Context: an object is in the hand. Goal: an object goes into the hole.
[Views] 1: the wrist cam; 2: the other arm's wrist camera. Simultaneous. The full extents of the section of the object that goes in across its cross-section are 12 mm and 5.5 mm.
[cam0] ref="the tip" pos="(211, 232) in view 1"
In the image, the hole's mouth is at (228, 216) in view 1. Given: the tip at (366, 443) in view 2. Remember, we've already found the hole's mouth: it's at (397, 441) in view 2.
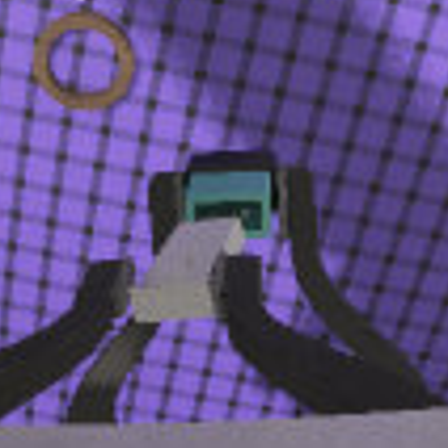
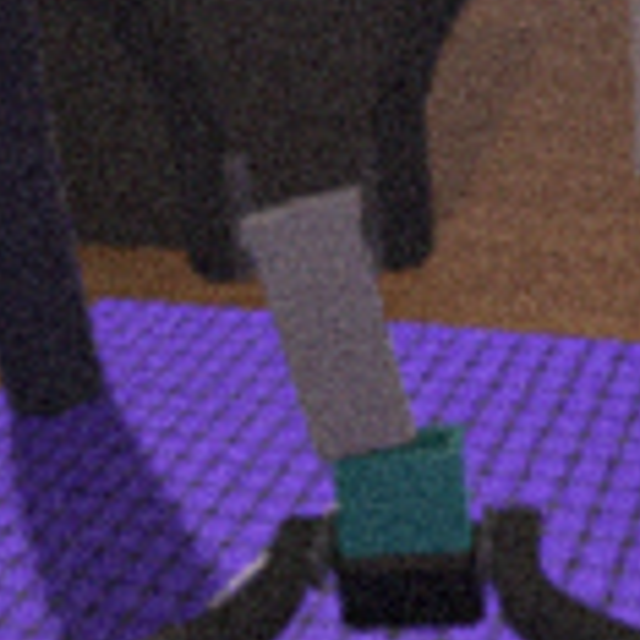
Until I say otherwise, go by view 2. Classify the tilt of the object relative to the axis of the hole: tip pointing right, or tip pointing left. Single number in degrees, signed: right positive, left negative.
9

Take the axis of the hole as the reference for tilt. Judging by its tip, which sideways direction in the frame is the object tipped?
Right

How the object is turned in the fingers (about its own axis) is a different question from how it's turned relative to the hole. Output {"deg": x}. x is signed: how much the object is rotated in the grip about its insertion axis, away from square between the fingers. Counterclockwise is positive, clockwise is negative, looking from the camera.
{"deg": 8}

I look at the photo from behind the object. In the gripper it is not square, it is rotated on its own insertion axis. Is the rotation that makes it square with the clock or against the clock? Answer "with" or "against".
with

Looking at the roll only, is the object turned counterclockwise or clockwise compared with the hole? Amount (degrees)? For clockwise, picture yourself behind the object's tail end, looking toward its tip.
Counterclockwise, 8°

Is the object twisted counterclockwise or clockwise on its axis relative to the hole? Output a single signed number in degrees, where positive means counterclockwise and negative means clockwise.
8

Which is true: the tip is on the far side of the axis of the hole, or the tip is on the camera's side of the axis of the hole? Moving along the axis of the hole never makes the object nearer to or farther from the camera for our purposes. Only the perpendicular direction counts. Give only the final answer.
Camera's side
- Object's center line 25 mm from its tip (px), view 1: (177, 291)
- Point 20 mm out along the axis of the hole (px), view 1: (223, 259)
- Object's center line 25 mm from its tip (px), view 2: (308, 242)
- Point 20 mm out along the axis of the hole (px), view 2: (381, 280)
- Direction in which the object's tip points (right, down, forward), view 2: [0.20, 0.90, 0.40]
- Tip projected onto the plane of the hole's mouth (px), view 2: (367, 452)
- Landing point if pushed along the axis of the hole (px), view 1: (212, 230)
